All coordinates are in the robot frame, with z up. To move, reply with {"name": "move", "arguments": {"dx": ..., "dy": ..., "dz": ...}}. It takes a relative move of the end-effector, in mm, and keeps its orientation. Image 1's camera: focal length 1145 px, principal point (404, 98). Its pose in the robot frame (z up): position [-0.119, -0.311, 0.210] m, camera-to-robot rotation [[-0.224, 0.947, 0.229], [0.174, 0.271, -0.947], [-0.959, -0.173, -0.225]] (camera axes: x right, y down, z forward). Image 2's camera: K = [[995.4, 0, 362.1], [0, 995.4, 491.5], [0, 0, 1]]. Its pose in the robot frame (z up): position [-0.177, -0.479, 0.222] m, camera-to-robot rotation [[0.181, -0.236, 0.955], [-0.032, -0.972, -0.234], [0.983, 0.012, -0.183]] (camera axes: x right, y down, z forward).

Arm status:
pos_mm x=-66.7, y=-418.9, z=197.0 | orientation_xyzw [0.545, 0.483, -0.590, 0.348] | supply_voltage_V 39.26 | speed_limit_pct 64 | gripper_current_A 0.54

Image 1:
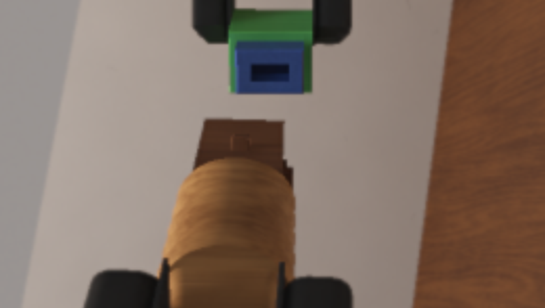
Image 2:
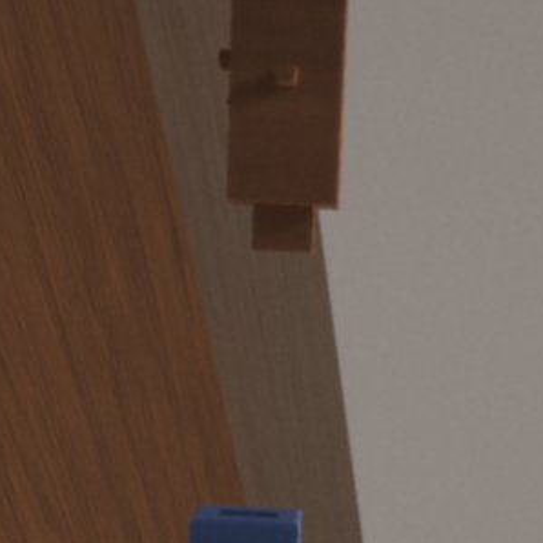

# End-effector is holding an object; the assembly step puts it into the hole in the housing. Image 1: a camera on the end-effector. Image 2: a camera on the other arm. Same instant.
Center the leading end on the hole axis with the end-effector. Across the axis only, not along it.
{"name": "move", "arguments": {"dx": -0.6, "dy": 0.3, "dz": -2.6}}
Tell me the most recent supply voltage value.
39.26 V
